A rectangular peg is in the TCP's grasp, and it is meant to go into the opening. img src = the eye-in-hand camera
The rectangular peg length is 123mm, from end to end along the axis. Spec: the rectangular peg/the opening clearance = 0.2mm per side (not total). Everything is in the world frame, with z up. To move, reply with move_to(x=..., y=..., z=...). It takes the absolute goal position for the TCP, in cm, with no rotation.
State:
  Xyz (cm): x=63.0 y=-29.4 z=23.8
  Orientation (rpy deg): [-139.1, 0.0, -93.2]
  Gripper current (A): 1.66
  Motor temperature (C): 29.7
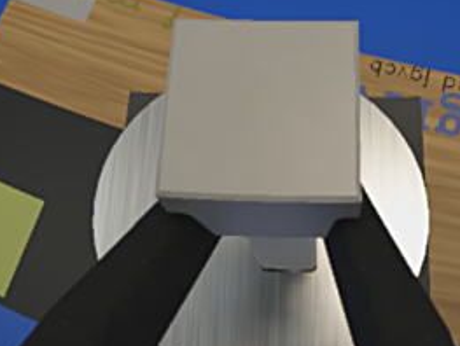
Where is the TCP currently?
x=63.0 y=-29.4 z=23.8
